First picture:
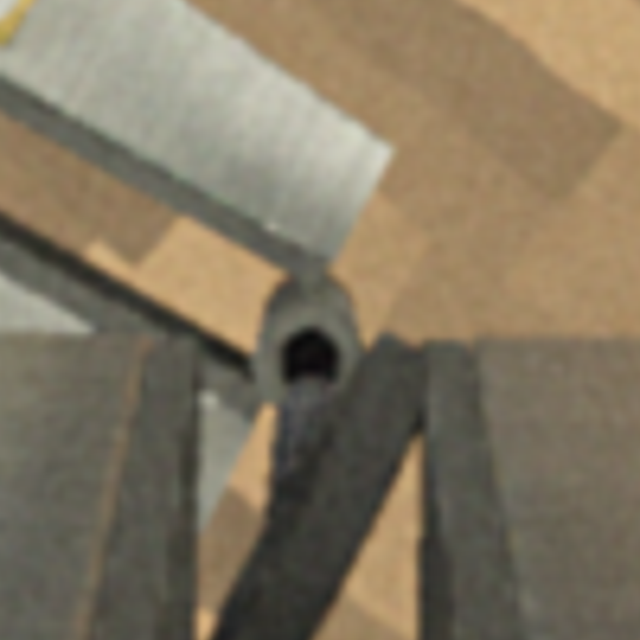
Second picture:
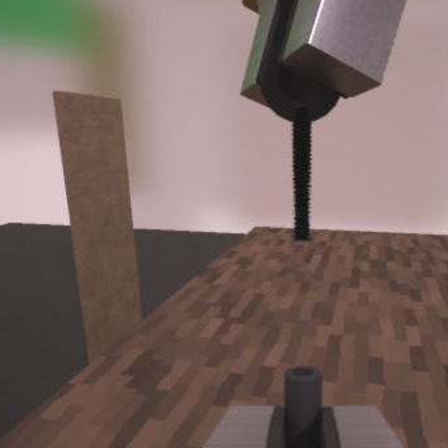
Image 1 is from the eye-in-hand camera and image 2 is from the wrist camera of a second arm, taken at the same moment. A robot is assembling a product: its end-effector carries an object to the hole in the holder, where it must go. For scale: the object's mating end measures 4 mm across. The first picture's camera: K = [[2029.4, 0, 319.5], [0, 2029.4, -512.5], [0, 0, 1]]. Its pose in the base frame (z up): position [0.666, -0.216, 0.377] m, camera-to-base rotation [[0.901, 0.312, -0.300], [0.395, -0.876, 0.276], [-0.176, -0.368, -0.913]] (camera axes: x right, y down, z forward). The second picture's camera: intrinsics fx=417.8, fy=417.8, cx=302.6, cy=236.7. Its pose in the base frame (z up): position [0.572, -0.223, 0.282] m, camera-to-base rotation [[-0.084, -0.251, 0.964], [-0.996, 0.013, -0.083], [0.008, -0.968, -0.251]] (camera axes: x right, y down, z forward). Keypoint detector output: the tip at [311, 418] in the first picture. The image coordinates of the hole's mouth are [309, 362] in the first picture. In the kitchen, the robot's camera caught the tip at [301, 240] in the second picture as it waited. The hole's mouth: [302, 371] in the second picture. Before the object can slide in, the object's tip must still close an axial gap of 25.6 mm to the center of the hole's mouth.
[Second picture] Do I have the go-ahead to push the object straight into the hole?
Yes. It's lined up and straight, so slide it straight in.
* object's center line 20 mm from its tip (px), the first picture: [310, 485]
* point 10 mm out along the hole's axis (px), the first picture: [310, 382]
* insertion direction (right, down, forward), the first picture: [-0.01, 0.29, 0.96]
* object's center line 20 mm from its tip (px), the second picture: [301, 135]
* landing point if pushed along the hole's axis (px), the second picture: [302, 372]
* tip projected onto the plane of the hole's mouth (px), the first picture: [309, 359]
